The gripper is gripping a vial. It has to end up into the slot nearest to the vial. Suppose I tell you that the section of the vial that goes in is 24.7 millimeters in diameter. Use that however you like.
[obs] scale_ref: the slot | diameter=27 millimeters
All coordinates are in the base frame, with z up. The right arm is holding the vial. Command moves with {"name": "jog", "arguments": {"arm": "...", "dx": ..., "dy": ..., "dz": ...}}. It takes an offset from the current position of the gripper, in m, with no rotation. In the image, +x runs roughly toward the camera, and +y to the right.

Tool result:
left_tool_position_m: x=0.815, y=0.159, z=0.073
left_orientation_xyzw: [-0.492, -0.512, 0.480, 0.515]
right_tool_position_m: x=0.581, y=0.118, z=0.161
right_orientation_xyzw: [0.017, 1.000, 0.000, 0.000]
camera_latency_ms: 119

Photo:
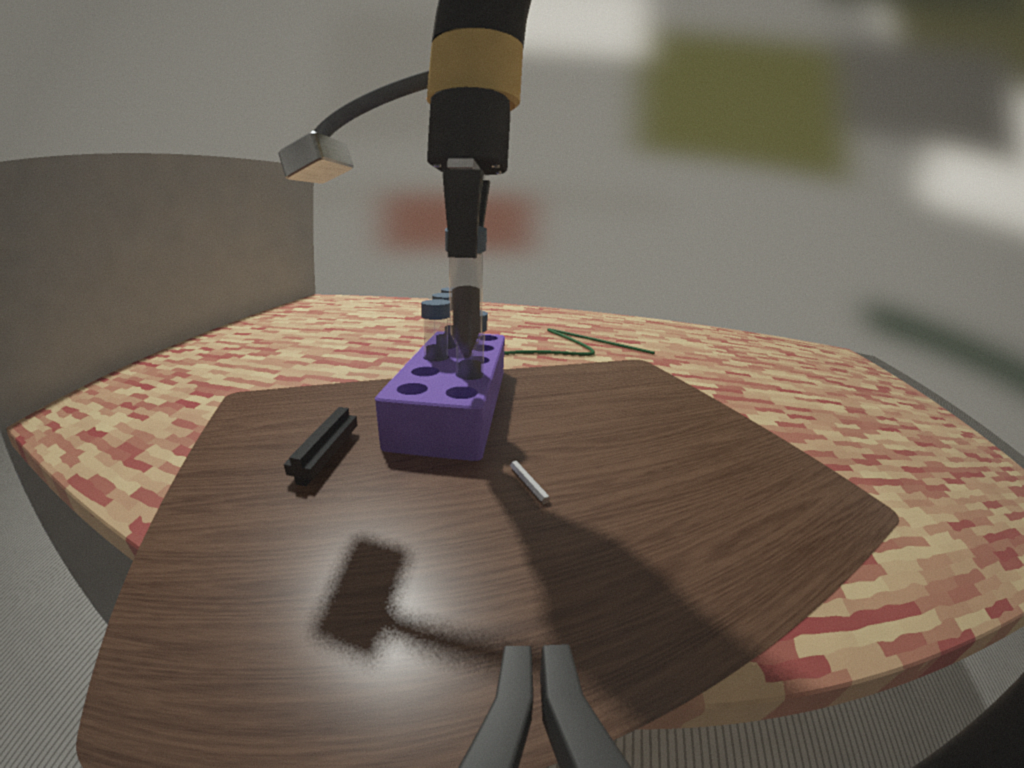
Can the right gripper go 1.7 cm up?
{"name": "jog", "arguments": {"arm": "right", "dx": 0.000, "dy": 0.000, "dz": 0.017}}
